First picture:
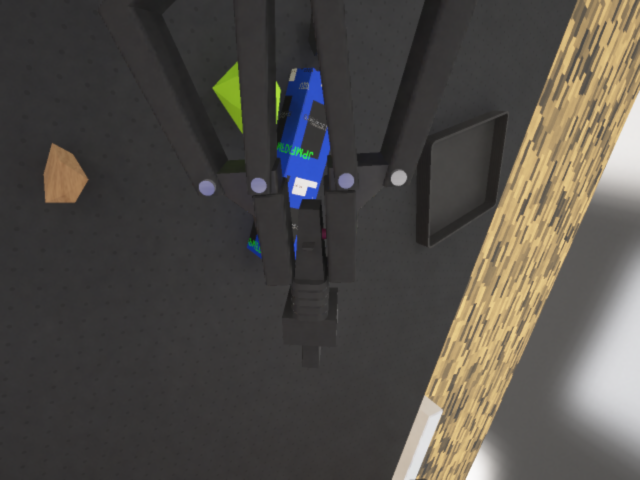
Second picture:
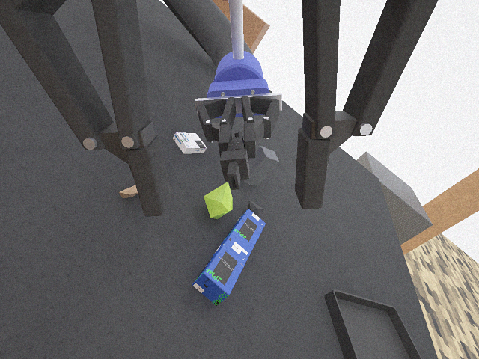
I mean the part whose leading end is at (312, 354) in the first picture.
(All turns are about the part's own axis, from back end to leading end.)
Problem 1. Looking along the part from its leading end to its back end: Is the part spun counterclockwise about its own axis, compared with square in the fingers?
yes

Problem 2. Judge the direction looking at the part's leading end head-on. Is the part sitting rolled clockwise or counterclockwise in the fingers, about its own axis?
counterclockwise

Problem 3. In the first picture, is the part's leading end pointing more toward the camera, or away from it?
away
